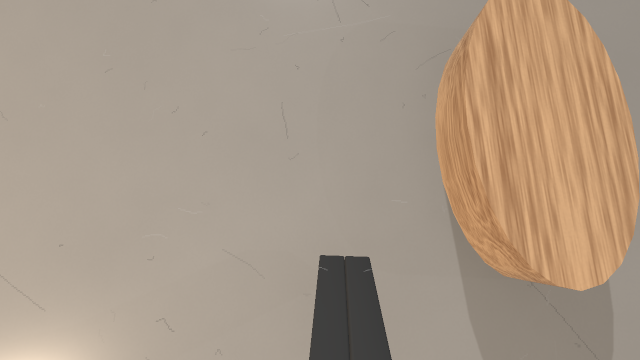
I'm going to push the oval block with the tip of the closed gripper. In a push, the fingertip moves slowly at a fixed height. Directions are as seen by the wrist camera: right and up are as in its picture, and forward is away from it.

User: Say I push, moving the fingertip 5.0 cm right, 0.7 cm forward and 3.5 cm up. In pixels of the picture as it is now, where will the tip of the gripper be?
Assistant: [488, 162]

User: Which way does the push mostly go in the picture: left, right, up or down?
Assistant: right

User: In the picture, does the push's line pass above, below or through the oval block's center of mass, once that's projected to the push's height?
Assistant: Through it

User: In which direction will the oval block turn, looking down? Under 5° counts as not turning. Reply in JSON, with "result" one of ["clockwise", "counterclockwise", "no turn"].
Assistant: {"result": "no turn"}
